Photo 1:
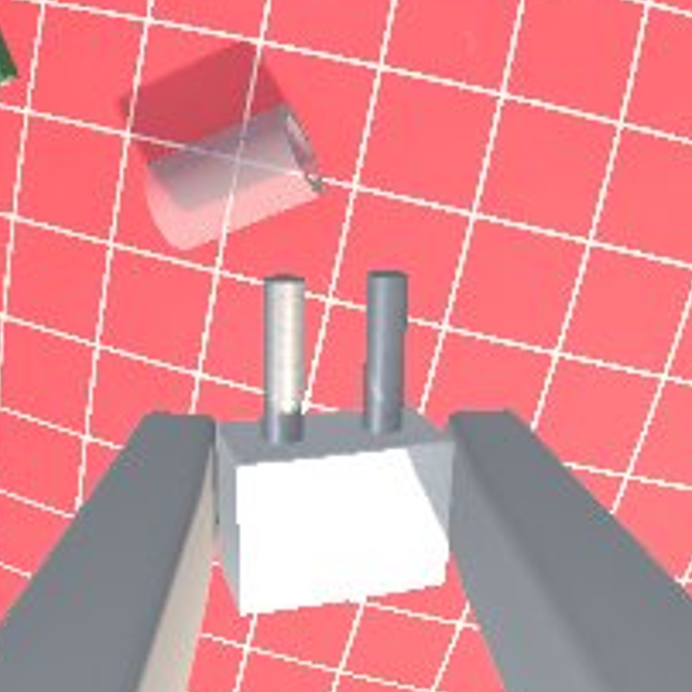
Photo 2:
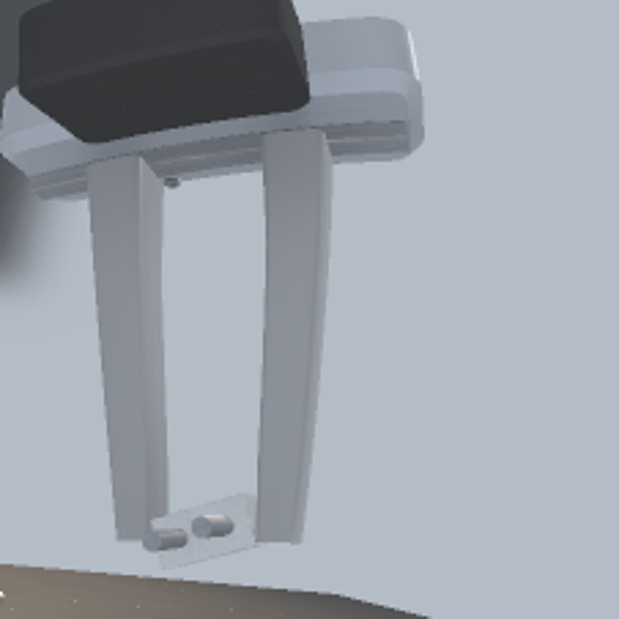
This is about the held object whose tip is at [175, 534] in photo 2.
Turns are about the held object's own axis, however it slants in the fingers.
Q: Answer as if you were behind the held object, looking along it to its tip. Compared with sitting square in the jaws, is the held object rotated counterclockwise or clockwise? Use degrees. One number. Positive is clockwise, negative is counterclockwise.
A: 15
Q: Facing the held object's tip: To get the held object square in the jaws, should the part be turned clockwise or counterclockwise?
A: clockwise
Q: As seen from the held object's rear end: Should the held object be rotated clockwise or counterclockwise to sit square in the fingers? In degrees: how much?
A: 15° counterclockwise
